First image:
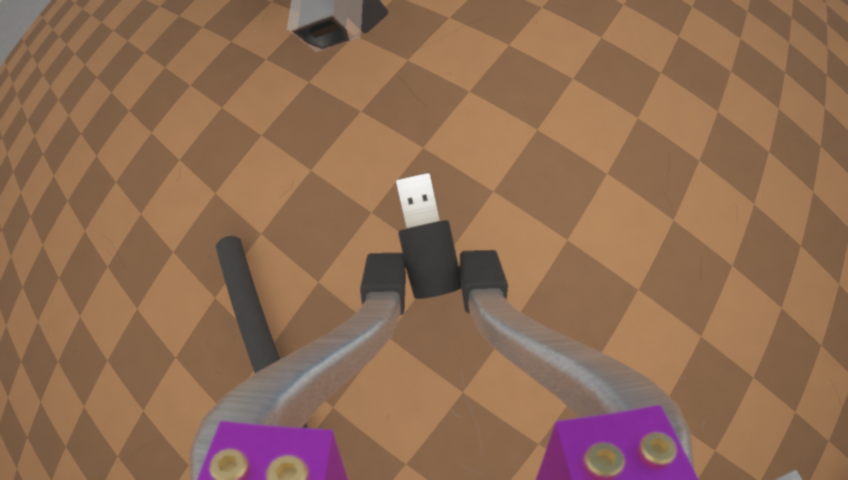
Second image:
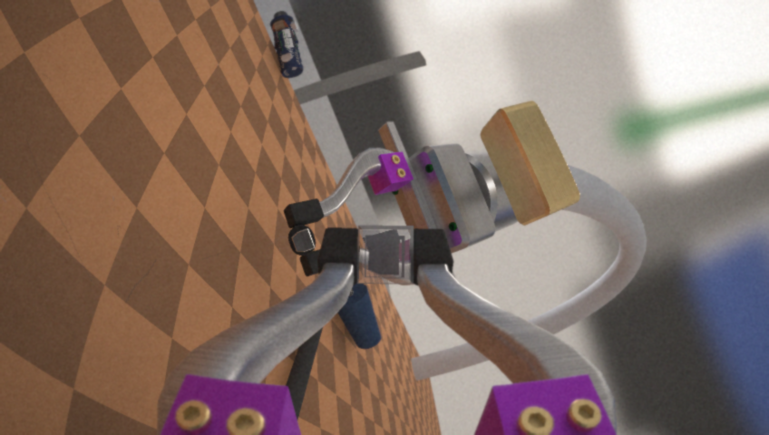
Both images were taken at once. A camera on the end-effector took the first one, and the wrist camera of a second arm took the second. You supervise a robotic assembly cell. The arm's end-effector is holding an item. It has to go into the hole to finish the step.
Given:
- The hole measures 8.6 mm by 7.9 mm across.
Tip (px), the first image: (412,177)
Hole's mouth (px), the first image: (324,34)
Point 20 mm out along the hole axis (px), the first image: (317,117)
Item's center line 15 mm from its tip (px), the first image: (425,236)
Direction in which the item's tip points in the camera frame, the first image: [-0.22, -0.97, -0.05]
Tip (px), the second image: (302,241)
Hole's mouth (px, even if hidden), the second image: (383,258)
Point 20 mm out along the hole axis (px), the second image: (382,260)
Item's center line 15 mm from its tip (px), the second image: (301,240)
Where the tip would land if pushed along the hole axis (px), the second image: (287,234)
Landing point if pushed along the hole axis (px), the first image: (410,85)
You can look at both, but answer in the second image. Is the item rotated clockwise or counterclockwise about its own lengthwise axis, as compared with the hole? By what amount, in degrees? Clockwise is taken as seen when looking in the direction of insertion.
21 degrees clockwise
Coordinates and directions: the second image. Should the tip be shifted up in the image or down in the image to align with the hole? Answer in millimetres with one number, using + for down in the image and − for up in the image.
7
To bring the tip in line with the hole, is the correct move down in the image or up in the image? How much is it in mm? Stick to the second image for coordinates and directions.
7 mm down
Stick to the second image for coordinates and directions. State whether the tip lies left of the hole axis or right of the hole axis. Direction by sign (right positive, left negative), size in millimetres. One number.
-31
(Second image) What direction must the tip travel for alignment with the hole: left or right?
Right
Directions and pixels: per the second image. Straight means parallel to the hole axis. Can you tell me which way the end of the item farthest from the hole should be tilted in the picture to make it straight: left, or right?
Right
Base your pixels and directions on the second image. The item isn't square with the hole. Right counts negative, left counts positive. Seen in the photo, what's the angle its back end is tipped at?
13°
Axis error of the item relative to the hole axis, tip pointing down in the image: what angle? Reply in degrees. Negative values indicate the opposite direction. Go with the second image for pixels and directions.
7
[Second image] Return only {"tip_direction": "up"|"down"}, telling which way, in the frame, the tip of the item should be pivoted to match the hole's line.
{"tip_direction": "up"}
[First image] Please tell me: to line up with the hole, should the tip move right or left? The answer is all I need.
Left
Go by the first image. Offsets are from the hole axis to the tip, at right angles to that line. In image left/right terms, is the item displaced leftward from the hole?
No
